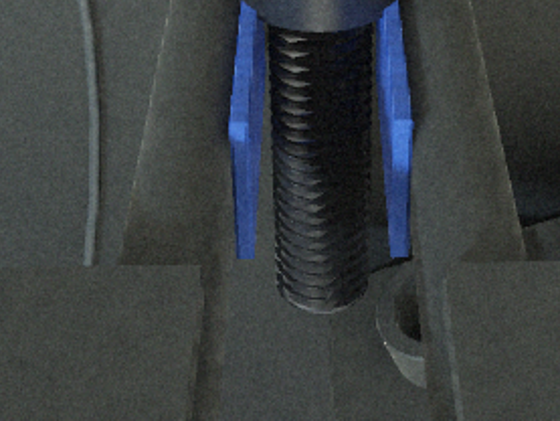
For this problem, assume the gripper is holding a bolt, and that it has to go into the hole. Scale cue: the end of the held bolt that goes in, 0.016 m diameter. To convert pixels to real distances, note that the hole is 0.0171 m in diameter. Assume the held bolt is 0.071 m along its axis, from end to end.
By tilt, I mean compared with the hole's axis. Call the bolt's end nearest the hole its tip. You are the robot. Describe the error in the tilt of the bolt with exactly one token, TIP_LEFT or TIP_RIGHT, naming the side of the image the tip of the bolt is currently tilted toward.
TIP_LEFT
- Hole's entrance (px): (440, 300)
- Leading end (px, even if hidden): (322, 281)
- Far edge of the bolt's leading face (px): (309, 253)
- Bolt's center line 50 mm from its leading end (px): (320, 31)
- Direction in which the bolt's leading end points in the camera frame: [0.01, 0.88, 0.47]
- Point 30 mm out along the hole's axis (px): (379, 180)
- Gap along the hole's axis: 12.2 mm
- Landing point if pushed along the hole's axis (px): (348, 327)
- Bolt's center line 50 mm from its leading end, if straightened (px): (198, 65)
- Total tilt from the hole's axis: 22 degrees
